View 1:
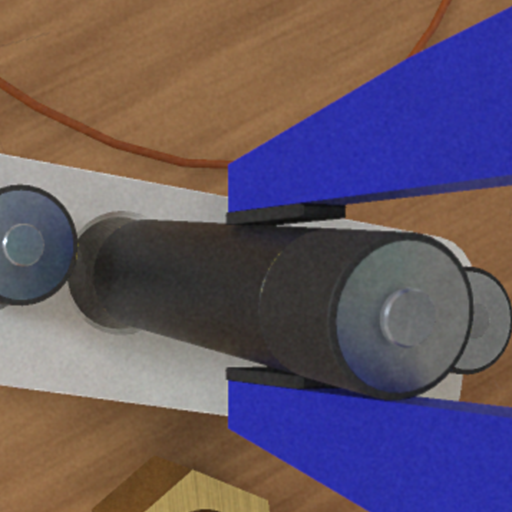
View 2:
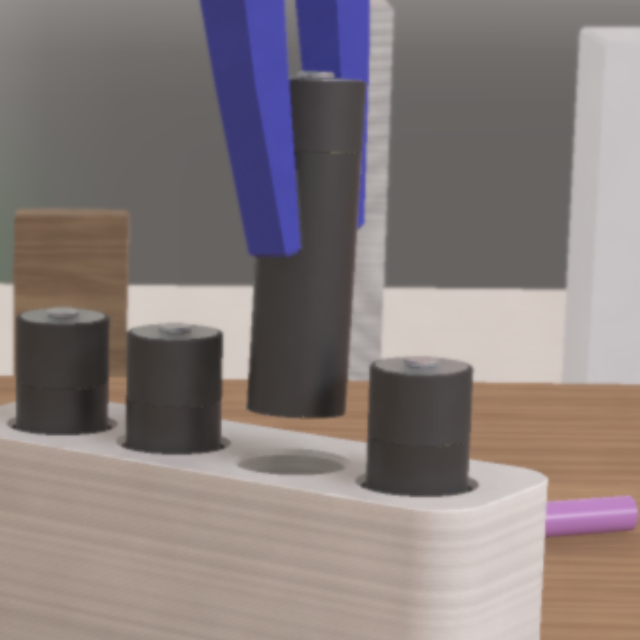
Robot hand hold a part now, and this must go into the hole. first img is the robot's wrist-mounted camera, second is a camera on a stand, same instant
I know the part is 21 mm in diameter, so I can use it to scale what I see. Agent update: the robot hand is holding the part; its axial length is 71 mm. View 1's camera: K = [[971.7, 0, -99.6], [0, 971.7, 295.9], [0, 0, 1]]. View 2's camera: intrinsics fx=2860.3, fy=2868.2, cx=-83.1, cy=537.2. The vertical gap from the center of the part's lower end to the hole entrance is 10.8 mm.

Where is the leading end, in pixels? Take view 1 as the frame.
(143, 273)
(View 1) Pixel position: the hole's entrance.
(122, 273)
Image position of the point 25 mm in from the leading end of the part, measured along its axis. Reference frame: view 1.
(211, 285)
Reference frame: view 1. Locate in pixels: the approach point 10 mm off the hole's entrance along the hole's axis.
(144, 272)
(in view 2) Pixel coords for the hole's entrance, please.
(291, 461)
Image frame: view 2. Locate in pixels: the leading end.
(295, 412)
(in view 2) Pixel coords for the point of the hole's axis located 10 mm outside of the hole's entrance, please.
(292, 415)
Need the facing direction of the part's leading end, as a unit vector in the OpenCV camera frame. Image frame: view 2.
[-0.04, 0.98, 0.18]
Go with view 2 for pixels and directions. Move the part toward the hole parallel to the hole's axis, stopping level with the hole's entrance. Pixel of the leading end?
(294, 461)
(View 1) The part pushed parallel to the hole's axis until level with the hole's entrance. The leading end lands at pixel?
(119, 273)
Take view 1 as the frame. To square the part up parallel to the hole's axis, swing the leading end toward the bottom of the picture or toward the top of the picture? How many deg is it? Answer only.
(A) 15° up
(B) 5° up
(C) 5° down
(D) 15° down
C
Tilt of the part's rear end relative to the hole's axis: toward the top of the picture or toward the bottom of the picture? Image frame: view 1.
Down
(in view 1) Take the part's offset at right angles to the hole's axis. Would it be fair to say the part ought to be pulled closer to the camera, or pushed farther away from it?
pushed
